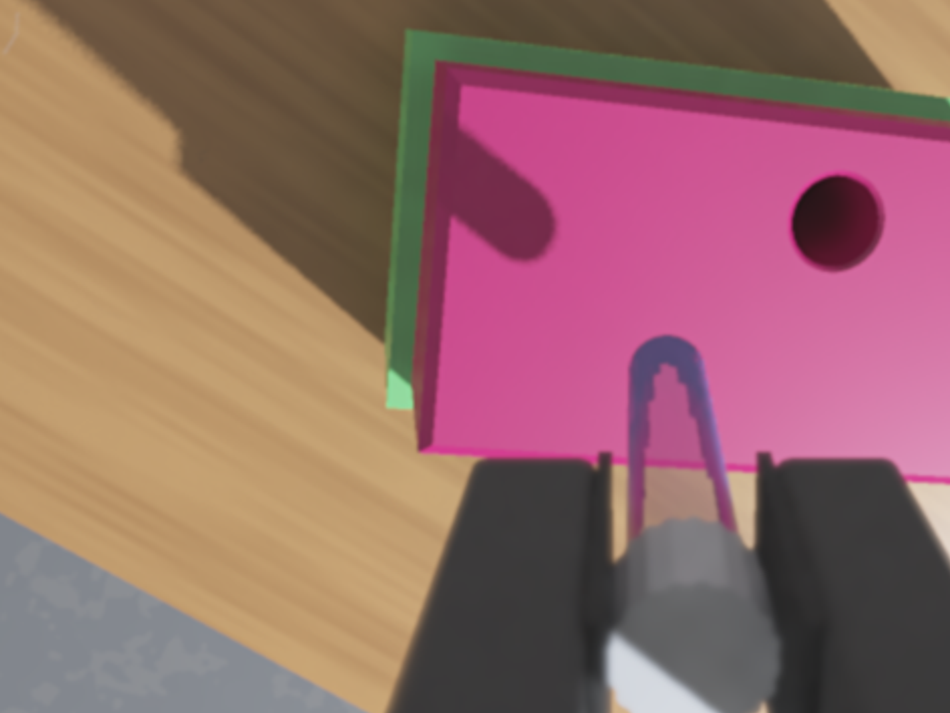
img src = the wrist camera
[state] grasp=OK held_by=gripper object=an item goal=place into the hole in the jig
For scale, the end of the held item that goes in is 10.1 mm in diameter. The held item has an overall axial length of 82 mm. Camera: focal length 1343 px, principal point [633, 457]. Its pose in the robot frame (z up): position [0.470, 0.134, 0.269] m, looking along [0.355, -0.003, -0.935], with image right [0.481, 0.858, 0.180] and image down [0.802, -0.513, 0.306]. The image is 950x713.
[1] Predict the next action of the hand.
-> Tilt the item's tail end 10° right, pivoting on its leading end. Move the item 29 mm right and 16 mm up in the image. Then slide it straight in.

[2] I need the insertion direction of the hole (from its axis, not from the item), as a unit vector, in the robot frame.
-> [0.00, 0.00, -1.00]

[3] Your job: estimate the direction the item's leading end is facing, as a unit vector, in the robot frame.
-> [0.08, 0.16, -0.98]

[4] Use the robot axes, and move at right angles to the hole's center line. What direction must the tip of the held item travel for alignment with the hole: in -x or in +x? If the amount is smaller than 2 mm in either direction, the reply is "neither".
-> neither

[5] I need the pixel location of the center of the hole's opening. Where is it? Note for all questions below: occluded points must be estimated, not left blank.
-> [836, 222]

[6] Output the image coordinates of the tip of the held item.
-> [666, 370]

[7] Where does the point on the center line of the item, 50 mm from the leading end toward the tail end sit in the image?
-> [679, 505]

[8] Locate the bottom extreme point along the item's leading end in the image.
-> [666, 404]

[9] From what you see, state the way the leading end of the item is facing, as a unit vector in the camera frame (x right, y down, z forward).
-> [0.00, -0.32, 0.95]

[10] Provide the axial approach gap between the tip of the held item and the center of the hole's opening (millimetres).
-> 19 mm

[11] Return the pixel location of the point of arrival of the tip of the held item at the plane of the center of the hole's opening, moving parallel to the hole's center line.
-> [639, 337]

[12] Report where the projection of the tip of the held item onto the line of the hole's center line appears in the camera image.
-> [883, 242]
